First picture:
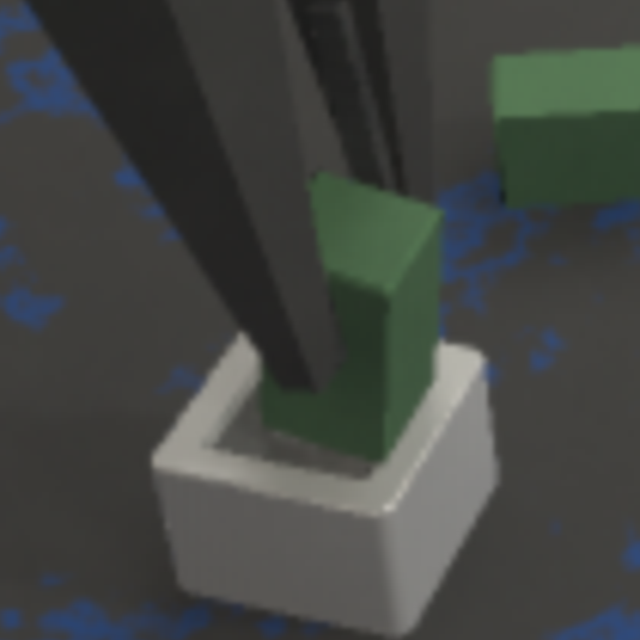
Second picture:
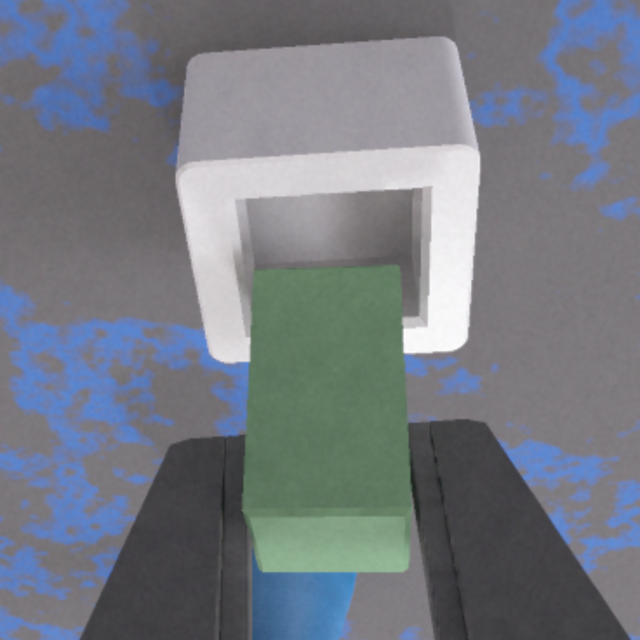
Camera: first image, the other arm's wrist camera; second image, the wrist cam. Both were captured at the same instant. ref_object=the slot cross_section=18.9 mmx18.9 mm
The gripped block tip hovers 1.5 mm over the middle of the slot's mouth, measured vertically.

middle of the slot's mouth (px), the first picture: (320, 406)
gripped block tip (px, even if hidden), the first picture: (349, 405)
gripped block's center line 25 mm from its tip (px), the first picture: (352, 245)
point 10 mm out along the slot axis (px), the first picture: (308, 339)
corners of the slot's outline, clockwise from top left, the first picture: (280, 341), (427, 370), (361, 474), (209, 443)
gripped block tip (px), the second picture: (329, 304)
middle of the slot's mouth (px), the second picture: (332, 267)
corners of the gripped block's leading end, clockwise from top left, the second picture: (259, 269), (394, 264), (393, 337), (271, 340)
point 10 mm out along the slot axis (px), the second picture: (335, 336)
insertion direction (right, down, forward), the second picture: [0.00, -0.73, 0.69]
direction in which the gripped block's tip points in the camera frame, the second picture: [0.03, -0.83, 0.55]
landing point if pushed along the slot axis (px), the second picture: (329, 294)
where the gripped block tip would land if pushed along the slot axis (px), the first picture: (351, 415)
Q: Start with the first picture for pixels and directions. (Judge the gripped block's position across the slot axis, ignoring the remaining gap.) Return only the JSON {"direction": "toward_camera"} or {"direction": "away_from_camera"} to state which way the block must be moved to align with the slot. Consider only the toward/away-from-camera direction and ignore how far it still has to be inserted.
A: {"direction": "away_from_camera"}
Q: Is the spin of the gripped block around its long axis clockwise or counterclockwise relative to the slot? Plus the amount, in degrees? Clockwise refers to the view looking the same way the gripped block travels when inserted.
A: 0°
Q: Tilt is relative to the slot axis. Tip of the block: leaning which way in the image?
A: Left
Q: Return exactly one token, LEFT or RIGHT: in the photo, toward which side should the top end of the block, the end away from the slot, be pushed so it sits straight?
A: LEFT
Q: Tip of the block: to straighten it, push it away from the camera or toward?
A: Toward
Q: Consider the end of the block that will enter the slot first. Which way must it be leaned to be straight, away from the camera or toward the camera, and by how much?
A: Toward the camera, 7°
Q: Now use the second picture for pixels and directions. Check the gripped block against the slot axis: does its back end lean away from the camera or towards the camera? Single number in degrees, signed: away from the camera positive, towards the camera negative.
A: 9
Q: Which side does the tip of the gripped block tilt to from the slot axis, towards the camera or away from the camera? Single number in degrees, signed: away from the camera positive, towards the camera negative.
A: -9
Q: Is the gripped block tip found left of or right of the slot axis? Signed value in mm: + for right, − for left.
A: -1
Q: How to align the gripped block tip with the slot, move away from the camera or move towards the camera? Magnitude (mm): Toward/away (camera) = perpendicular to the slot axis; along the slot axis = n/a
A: towards, 4 mm
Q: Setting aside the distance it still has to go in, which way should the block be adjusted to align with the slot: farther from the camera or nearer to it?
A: Nearer
